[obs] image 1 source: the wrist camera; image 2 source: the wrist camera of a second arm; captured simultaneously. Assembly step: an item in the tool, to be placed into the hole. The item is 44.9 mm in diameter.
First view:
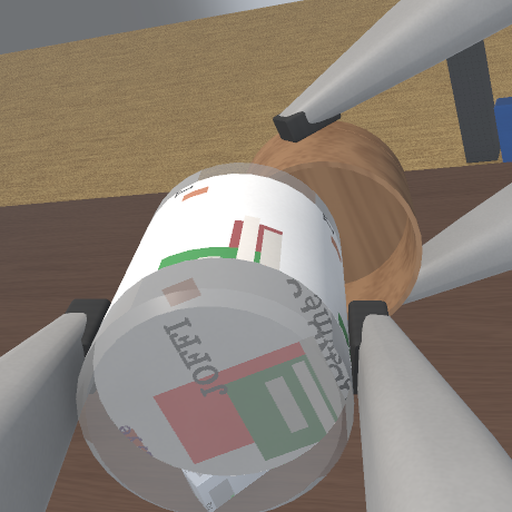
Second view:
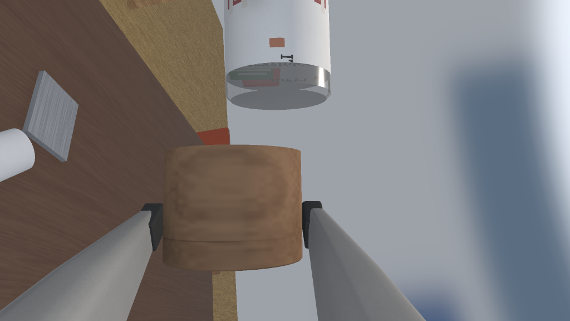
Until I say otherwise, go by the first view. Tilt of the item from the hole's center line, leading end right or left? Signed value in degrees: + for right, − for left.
-1.4

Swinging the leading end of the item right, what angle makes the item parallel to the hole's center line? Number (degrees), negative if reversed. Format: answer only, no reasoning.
+1.4

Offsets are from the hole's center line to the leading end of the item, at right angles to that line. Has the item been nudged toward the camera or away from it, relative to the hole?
Toward it

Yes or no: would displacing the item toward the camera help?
No
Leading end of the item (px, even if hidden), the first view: [245, 250]
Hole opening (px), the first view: [324, 254]
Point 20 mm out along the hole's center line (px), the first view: [323, 288]
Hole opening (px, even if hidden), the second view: [233, 153]
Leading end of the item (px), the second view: [278, 100]
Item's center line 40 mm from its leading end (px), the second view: [276, 9]
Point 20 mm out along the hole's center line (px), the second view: [233, 102]
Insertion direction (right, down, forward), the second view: [0.01, 1.00, -0.09]
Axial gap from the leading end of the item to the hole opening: 24 mm
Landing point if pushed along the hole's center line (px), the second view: [279, 155]
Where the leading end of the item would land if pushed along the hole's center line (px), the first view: [254, 213]

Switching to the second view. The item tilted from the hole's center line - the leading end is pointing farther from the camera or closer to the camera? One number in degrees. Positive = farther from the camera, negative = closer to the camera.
+1.3

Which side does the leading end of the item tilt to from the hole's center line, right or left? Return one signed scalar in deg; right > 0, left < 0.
+0.7

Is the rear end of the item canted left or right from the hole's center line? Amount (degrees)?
Left, 0.7°
